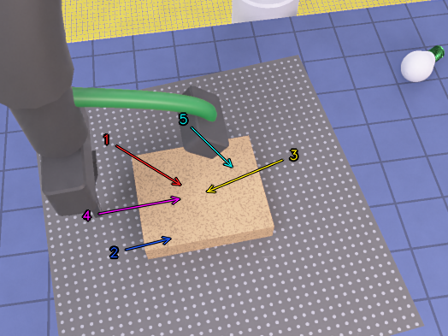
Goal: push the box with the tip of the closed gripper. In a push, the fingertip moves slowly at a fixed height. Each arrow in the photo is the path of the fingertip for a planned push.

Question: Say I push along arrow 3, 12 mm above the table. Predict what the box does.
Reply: It slides along with almost no turn.
